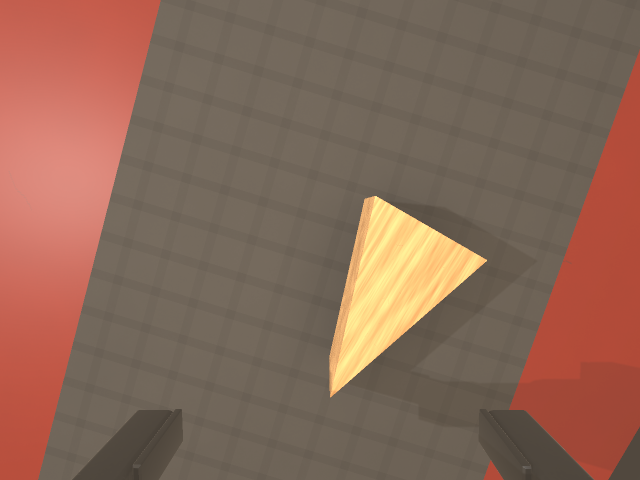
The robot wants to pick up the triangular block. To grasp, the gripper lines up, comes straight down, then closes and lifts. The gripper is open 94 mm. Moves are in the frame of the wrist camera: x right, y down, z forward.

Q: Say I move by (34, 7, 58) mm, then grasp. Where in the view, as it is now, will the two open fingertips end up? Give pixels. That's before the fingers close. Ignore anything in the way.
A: (299, 379) and (499, 379)

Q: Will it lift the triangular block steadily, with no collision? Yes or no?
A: Yes
